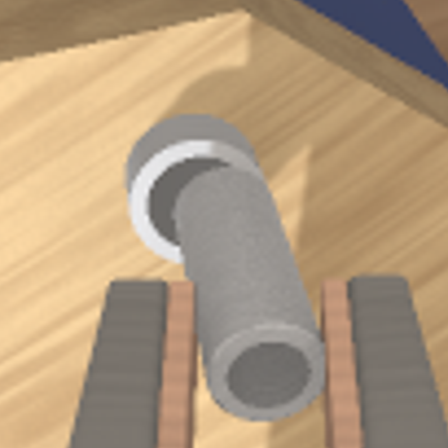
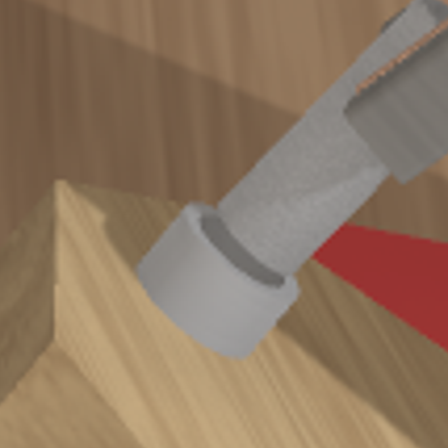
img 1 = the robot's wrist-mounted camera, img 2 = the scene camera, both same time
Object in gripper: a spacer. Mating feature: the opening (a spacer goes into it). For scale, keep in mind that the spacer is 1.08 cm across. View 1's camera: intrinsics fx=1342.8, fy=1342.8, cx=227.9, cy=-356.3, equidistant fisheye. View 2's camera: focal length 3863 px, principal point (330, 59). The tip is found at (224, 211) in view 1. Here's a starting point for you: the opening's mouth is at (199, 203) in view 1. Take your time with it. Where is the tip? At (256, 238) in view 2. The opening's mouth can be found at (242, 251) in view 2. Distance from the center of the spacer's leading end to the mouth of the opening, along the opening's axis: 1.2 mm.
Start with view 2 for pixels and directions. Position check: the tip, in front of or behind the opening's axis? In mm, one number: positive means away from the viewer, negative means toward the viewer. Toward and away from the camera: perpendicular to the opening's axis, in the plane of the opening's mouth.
2.6

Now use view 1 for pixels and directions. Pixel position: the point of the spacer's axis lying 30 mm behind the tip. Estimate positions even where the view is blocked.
(266, 366)

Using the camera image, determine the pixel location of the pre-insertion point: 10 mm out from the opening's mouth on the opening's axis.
(210, 242)

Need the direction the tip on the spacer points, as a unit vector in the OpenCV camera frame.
[-0.12, -0.07, 0.99]

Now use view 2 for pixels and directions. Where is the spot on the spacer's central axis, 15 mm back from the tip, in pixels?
(351, 139)

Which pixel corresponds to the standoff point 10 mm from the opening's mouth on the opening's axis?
(300, 180)

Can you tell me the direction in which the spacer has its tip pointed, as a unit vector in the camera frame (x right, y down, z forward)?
[-0.67, 0.70, 0.25]

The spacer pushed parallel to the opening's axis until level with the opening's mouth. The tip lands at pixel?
(249, 247)

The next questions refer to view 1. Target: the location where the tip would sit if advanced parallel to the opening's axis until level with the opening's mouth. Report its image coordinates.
(223, 207)
